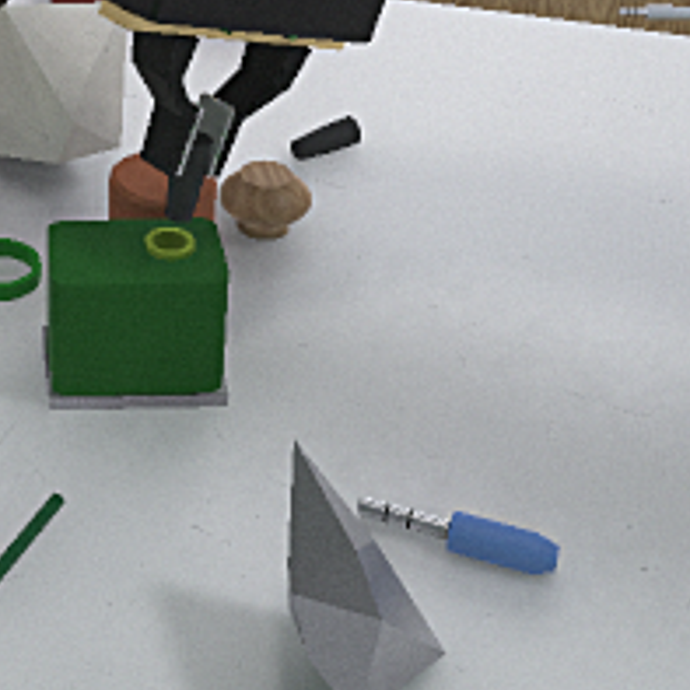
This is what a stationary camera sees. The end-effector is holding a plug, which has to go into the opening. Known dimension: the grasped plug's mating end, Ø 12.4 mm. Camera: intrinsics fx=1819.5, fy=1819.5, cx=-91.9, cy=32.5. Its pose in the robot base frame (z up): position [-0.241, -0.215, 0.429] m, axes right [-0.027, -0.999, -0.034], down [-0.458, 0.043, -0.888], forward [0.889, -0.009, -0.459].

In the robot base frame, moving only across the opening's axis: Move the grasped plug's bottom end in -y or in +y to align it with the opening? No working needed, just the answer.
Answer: +y
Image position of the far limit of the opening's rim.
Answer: (170, 230)
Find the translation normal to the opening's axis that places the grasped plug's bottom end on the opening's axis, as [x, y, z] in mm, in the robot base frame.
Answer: [3.3, 2.1, 0.0]
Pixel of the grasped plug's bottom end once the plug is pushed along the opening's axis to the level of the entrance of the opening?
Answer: (177, 245)
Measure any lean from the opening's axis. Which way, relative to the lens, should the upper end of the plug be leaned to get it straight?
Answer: Toward the lens
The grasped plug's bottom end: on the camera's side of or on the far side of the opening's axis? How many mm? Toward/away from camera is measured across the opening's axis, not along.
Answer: Can't tell exactly from this view: probably between 9.0 mm to the camera's side and 1.0 mm to the far side. A closer look or another angle would help.
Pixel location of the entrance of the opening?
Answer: (170, 240)
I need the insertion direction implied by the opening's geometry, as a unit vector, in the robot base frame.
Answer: [0.00, 0.00, -1.00]
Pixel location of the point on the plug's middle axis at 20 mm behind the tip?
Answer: (188, 166)
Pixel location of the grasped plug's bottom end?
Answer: (178, 216)
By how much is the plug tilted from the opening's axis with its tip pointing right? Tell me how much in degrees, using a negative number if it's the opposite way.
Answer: -8.3
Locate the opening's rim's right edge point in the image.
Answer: (188, 241)
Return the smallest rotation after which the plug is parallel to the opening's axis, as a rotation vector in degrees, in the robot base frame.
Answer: [-9, -5, 0]
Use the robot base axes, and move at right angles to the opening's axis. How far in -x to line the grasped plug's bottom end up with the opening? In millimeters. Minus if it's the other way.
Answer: -3.3
